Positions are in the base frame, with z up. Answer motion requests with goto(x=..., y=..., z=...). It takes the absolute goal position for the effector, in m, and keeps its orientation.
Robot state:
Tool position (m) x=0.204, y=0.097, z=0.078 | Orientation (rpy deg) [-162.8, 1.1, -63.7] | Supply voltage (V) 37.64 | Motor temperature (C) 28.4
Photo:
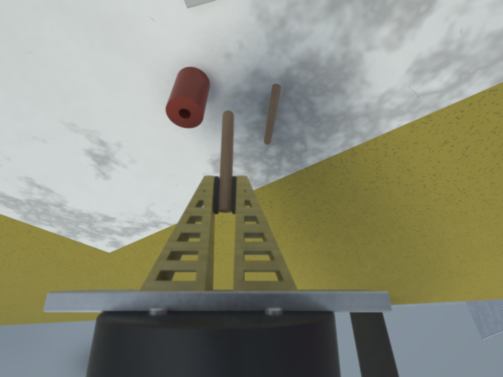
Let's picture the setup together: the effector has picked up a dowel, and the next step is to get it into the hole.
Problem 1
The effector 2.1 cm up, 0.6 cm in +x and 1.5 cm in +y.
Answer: goto(x=0.210, y=0.112, z=0.099)
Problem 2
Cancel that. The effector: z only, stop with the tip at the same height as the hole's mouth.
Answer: goto(x=0.204, y=0.097, z=0.061)
